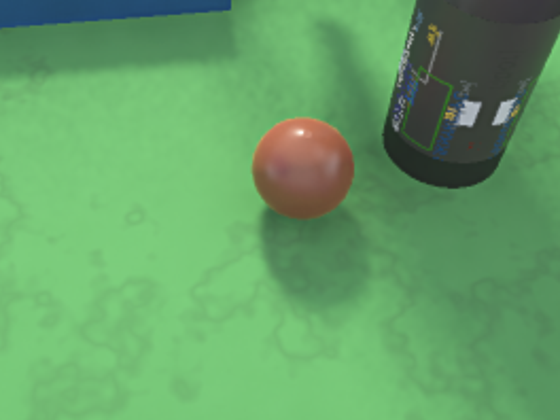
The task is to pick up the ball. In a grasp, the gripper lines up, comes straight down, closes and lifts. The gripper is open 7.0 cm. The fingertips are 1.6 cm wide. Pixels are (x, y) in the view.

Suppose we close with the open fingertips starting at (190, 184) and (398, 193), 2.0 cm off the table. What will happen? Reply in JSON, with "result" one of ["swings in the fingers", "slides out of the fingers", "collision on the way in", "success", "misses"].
{"result": "success"}
